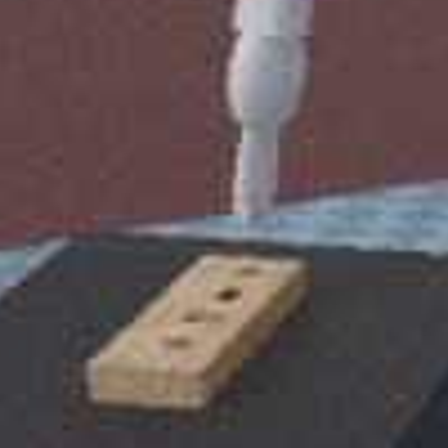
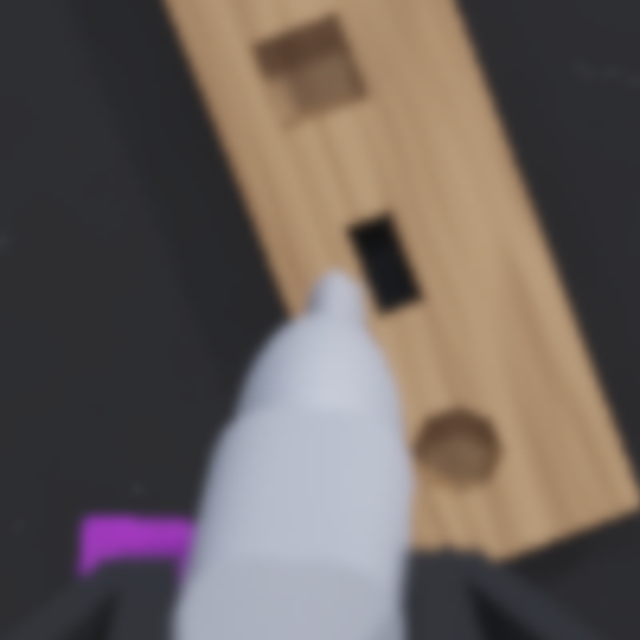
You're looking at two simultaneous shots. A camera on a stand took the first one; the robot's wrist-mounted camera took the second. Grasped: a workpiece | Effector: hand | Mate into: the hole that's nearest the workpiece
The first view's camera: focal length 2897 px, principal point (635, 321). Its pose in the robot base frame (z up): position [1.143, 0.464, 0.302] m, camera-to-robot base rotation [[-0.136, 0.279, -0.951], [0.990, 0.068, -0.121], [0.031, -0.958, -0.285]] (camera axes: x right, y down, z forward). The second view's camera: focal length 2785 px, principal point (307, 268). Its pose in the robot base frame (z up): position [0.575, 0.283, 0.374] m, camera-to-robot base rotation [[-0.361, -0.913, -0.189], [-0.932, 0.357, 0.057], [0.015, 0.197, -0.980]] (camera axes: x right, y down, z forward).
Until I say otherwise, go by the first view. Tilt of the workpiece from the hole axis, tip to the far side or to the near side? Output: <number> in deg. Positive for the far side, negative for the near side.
-1.8

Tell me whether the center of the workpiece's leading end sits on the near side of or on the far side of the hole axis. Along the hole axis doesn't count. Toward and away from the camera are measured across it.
Near side

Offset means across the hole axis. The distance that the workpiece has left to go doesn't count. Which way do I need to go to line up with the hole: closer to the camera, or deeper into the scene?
Deeper into the scene.

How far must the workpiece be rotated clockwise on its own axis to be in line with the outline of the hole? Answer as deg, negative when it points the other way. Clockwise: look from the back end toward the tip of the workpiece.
-23.6

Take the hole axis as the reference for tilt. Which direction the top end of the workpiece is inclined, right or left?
It is inclined to the right.
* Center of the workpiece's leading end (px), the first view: (251, 220)
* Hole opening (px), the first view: (229, 294)
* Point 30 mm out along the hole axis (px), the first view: (228, 166)
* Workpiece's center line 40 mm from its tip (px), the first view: (269, 46)
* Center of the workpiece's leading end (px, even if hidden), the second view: (336, 323)
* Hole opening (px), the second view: (384, 263)
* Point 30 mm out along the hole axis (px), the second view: (399, 333)
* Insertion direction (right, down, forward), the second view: [-0.02, -0.20, 0.98]
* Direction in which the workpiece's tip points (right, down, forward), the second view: [0.05, -0.28, 0.96]
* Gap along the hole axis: 1.78 cm
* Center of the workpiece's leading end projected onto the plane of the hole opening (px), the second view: (331, 282)
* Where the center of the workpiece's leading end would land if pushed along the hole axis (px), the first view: (252, 295)
